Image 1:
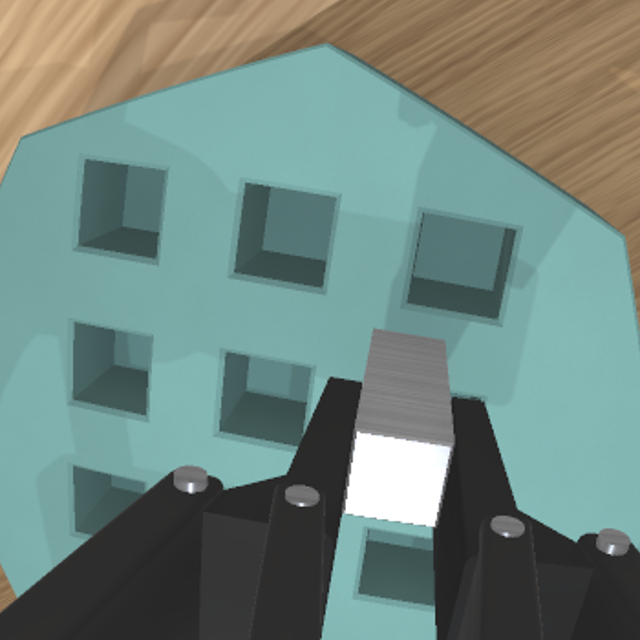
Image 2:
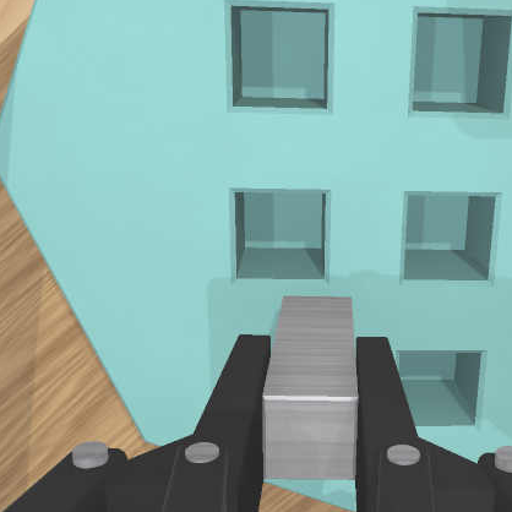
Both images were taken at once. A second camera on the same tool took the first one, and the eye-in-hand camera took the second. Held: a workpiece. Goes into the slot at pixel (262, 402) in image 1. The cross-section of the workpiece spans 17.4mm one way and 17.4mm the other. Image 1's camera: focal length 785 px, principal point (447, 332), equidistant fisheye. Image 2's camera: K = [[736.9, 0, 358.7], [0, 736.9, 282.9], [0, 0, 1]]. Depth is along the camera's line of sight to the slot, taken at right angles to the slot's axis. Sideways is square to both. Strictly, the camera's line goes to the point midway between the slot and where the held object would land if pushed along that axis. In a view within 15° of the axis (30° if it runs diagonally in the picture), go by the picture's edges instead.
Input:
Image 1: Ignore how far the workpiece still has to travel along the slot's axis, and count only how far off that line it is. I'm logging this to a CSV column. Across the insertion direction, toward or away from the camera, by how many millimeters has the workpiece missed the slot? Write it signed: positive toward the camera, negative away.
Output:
28.7
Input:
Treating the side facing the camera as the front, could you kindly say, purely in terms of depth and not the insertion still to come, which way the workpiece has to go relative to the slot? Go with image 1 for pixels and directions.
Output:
Toward the back
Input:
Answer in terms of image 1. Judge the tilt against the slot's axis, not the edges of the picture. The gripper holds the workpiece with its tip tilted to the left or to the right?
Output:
The tip is tilted to the left.
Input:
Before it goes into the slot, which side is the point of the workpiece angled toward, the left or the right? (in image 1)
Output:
It's angled toward the left.
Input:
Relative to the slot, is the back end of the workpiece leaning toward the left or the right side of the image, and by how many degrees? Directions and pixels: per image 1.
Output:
Toward the right side, 3 degrees
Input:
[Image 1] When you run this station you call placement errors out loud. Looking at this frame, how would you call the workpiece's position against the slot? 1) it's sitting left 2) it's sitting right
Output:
2
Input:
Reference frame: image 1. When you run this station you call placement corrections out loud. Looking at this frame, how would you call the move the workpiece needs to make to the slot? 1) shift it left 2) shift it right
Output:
1
